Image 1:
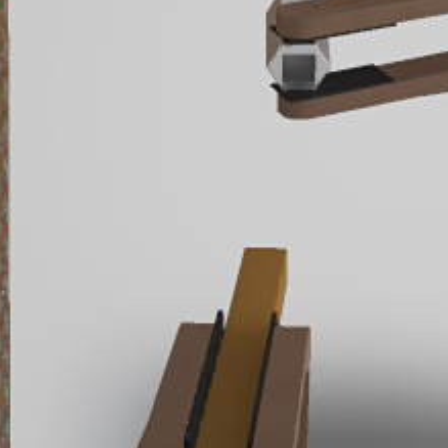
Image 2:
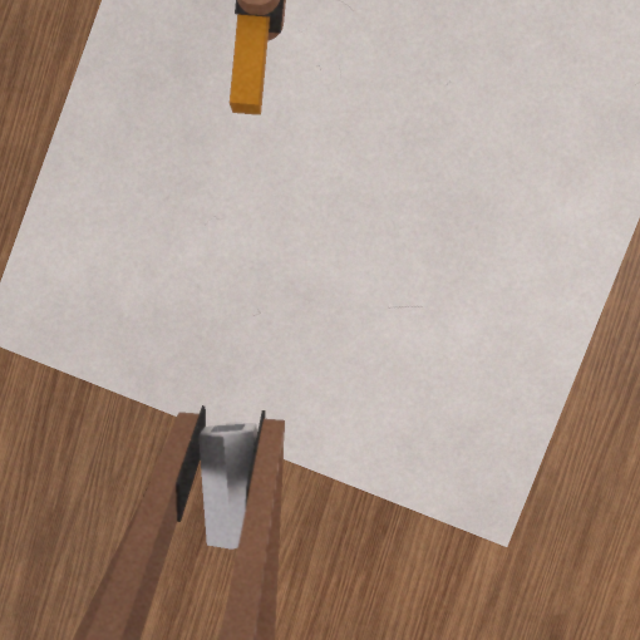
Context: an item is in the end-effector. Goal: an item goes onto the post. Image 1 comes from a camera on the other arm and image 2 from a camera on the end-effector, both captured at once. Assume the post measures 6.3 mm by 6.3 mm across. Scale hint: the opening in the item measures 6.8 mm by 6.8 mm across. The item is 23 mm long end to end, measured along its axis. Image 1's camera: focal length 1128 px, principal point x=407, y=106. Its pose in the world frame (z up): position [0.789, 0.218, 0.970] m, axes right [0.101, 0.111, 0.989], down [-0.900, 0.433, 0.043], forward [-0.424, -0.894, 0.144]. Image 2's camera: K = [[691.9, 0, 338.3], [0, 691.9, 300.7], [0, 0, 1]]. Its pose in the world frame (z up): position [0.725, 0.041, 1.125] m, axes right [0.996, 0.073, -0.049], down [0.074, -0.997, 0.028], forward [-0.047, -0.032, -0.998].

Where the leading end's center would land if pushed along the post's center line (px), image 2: x=256, y=112
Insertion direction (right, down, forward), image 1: [-0.01, 0.43, -0.90]
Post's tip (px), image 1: x=266, y=265
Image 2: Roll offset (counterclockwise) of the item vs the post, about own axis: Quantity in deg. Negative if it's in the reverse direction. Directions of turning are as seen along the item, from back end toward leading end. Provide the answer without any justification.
0
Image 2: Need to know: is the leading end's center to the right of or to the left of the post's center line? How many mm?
2.5 mm right
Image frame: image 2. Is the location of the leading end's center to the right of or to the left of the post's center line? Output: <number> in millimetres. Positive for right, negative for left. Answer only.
+2.5
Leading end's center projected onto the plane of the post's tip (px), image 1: x=255, y=252
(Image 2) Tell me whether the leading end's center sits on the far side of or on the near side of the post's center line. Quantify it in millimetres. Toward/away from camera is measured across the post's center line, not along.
1.2 mm to the far side
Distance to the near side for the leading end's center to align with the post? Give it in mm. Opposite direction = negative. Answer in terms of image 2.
+1.2
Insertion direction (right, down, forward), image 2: [0.08, -0.99, 0.09]
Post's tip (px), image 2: x=245, y=108
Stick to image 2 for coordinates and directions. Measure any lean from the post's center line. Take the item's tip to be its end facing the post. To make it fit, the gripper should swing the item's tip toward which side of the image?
Right
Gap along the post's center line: 68.8 mm
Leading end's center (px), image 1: x=298, y=68
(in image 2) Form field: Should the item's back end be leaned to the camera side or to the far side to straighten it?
The back end should be leaned 5° to the camera side.
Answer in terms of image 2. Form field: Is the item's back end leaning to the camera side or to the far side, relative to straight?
The back end leans 5° to the far side.
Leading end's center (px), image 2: x=228, y=428
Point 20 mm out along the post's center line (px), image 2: x=237, y=199
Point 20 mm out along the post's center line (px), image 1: x=280, y=198
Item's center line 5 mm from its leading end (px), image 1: x=298, y=55
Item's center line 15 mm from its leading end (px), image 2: x=233, y=498
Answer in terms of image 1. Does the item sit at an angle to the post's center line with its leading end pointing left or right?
Right
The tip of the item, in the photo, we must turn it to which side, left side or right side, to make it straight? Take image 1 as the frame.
left
